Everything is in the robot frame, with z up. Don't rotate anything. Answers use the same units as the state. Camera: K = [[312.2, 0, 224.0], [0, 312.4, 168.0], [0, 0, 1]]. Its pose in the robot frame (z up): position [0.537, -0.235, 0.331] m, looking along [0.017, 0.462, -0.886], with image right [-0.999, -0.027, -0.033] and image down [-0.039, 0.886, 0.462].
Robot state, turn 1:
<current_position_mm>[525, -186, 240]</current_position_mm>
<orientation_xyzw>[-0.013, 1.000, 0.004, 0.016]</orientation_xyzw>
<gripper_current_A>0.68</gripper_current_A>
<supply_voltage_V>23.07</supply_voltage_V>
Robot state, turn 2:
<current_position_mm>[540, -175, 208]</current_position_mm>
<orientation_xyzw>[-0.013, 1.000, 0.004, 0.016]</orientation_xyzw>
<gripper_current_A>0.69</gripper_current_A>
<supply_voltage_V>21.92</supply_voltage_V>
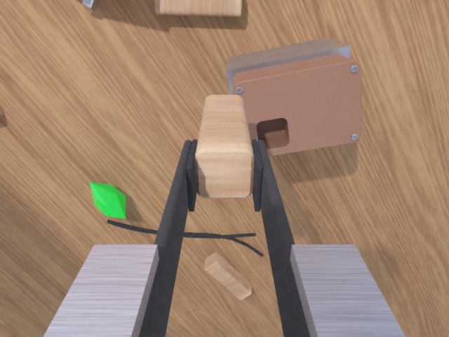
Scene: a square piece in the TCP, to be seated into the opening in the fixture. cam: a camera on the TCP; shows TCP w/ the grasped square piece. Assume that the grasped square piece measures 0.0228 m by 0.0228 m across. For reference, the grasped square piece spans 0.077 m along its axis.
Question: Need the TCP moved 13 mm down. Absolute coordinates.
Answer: [540, -175, 195]
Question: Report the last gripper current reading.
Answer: 0.69 A
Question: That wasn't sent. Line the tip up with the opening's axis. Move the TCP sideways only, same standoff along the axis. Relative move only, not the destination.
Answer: [-37, 28, 0]
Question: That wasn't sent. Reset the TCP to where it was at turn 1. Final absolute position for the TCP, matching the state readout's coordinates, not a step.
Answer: [525, -186, 240]
